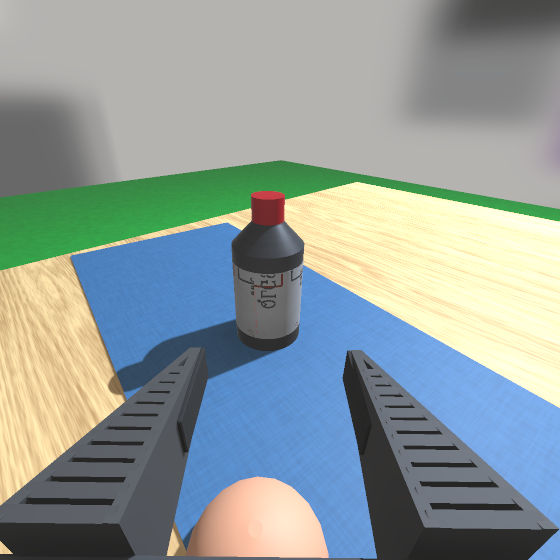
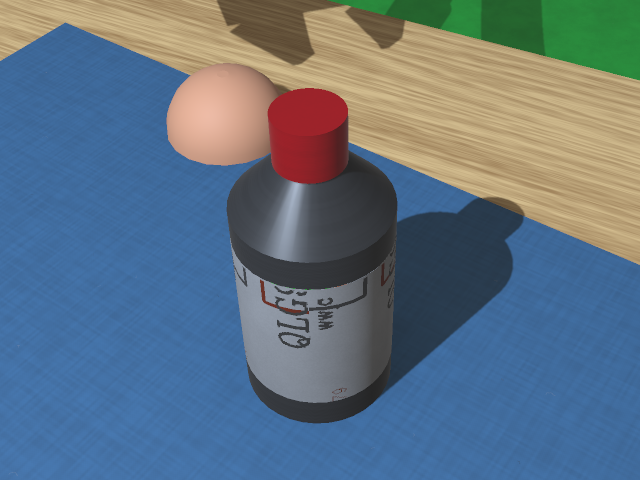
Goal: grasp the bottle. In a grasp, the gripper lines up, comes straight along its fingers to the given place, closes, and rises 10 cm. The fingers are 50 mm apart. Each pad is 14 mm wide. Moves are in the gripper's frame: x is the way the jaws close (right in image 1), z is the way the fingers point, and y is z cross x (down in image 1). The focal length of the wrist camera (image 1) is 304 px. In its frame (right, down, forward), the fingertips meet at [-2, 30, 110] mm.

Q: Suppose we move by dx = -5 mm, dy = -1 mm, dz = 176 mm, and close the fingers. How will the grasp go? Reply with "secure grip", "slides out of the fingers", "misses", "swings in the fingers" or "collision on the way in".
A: secure grip

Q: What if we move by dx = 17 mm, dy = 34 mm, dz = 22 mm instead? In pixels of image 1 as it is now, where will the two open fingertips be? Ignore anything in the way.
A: [258, 379] and [361, 381]

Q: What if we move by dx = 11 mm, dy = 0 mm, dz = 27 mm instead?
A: [243, 317] and [357, 319]

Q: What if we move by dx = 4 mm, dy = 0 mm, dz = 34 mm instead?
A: [230, 308] and [338, 310]
